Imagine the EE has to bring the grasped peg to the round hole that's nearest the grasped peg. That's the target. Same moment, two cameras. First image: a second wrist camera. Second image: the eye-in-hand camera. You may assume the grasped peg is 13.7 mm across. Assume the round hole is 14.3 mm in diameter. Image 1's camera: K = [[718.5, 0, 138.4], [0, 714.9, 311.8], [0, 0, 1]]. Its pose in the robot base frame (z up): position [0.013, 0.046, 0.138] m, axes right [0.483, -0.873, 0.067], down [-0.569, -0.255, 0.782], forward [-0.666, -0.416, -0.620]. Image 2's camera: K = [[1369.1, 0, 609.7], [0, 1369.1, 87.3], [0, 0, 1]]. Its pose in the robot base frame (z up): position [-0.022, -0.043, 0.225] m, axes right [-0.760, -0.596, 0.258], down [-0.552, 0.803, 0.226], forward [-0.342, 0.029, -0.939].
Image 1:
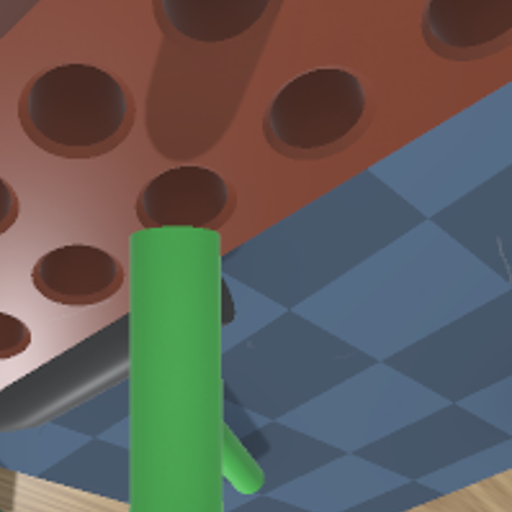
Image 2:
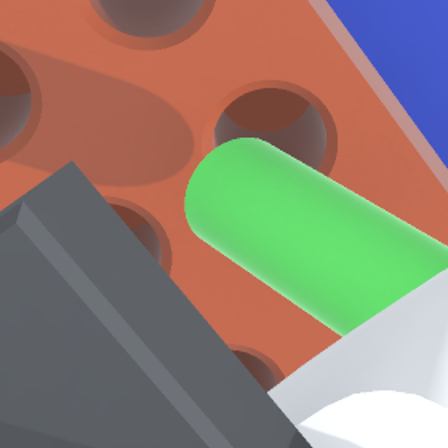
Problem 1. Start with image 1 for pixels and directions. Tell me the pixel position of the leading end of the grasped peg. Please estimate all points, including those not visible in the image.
(175, 236)
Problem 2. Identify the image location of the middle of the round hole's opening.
(186, 204)
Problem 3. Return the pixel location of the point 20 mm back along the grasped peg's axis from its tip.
(175, 367)
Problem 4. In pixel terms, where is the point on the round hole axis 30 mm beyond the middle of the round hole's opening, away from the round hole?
(209, 350)
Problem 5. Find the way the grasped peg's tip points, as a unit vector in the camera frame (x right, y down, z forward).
[0.00, -0.99, 0.11]
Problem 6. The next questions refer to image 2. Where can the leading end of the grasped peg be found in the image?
(236, 191)
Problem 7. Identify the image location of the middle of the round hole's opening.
(270, 144)
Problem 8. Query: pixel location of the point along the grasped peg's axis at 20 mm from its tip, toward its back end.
(334, 253)
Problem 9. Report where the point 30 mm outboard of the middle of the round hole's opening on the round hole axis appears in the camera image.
(277, 218)
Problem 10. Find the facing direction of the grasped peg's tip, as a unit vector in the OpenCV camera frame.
[-0.72, -0.30, 0.63]
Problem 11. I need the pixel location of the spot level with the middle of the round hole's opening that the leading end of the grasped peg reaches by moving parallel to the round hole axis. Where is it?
(236, 165)
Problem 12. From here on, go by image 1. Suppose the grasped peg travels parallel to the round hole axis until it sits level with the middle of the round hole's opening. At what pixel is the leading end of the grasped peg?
(168, 187)
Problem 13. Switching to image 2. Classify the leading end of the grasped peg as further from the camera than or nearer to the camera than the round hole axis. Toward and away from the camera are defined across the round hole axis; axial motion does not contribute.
further
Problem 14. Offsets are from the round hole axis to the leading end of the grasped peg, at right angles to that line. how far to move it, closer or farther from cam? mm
closer, 3 mm
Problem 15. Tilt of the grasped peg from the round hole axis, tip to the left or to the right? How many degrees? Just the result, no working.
31° left
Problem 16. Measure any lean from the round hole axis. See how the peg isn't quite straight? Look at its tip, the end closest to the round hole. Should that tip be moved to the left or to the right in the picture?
Right
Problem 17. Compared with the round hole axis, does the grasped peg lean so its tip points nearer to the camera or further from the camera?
nearer
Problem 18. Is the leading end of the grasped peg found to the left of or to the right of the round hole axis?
left
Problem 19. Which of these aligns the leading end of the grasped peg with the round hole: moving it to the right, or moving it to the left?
right
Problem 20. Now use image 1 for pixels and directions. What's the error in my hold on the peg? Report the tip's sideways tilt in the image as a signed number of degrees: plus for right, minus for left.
8°
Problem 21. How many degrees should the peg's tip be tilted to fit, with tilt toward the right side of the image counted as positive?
-8°
